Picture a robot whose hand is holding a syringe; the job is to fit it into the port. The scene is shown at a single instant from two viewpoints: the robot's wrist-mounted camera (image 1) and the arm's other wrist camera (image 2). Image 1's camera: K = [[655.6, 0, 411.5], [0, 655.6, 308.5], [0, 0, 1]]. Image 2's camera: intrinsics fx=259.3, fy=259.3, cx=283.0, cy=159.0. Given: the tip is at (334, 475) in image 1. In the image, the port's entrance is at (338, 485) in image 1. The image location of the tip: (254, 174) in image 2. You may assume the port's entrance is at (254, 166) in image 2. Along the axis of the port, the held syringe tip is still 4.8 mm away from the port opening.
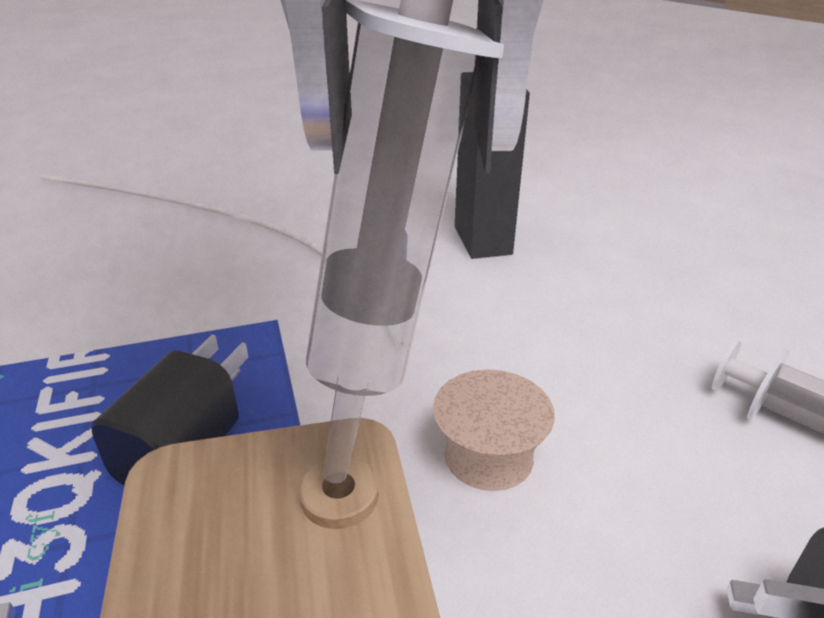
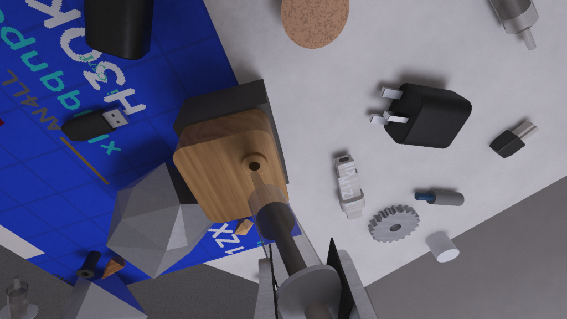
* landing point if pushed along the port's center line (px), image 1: (336, 491)
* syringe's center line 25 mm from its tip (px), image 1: (356, 361)
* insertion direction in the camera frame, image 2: [-0.12, -0.59, 0.80]
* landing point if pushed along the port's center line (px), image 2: (254, 168)
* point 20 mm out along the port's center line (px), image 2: (255, 191)

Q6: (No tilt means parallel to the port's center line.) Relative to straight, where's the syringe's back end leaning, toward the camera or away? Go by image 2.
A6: It's leaning toward the camera.

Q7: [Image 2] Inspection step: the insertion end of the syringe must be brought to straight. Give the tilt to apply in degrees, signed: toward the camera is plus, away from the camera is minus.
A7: 9°

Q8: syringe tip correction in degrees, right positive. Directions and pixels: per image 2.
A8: 11
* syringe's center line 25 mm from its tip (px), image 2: (266, 200)
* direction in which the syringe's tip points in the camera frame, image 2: [-0.32, -0.45, 0.84]
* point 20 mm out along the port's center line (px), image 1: (331, 409)

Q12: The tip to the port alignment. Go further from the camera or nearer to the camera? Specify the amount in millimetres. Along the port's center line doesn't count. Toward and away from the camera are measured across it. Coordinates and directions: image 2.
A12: nearer, 1.6 mm

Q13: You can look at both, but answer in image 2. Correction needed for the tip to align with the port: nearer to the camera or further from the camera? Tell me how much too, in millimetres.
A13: nearer, 1.6 mm
